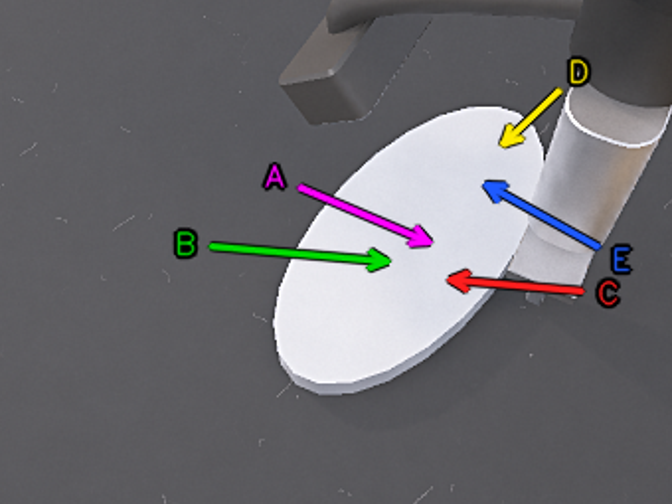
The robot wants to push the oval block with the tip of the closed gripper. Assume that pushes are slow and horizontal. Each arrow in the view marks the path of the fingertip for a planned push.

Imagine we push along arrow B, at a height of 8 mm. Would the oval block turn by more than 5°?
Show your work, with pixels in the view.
The push goes from (211, 246) to (386, 261).
In the view, it goes mostly right.
The center of mass is at (416, 237).
The push's line passes below the center of mass.
Pushing right, below the center of mass, turns it counterclockwise.
Answer: Yes
